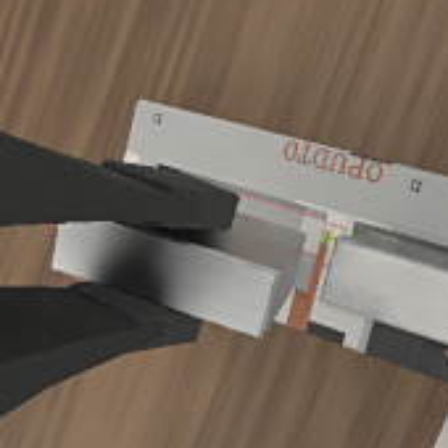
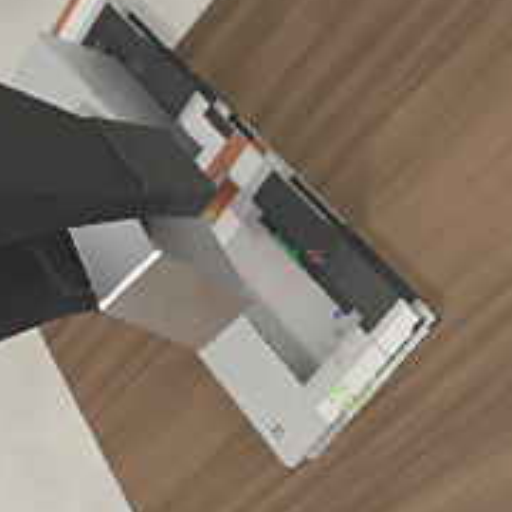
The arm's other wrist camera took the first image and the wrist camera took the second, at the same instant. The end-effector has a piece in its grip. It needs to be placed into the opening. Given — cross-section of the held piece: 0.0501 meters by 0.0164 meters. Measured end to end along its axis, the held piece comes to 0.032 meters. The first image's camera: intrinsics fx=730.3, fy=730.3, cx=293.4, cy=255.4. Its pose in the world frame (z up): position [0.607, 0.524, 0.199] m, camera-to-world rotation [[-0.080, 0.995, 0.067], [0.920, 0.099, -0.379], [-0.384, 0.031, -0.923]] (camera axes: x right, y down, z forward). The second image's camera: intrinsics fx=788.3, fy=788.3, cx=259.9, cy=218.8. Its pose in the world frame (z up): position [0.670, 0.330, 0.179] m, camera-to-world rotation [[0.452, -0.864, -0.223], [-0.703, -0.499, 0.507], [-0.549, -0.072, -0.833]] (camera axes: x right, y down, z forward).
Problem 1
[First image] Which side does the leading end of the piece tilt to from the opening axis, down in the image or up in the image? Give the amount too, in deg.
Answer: Up, 15°
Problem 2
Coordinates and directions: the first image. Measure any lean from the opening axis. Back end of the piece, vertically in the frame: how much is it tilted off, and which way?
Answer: 15°, down
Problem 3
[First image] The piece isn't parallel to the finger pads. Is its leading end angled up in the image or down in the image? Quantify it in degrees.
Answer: Up, 10°
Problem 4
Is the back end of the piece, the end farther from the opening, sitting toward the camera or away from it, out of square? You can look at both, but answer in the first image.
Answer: Toward the camera
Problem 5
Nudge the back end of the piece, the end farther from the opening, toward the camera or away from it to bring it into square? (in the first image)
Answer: Away from it
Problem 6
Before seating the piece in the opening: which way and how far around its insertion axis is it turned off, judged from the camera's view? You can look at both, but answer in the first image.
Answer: clockwise 4°
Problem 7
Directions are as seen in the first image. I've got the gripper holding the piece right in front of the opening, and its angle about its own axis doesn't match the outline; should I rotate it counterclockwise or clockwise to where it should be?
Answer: Rotate it 4° counterclockwise.
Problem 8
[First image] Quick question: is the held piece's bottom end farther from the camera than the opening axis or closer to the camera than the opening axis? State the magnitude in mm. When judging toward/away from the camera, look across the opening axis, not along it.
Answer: Closer, 6.3 mm
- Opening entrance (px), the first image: (227, 225)
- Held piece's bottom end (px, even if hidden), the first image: (207, 232)
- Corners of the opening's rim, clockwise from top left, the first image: (155, 162), (327, 212), (306, 293), (138, 237)
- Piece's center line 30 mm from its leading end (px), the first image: (163, 268)
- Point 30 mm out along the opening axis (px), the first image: (171, 224)
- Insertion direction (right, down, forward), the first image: [0.38, -0.03, 0.92]
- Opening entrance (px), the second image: (258, 271)
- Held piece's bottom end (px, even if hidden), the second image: (186, 249)
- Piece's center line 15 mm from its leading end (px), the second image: (144, 226)
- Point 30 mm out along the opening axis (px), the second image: (183, 269)
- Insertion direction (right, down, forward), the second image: [0.55, 0.07, 0.83]
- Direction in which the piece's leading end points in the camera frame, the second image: [0.55, 0.37, 0.75]
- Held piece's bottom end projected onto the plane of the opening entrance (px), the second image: (243, 253)
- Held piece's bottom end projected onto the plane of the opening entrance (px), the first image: (247, 232)
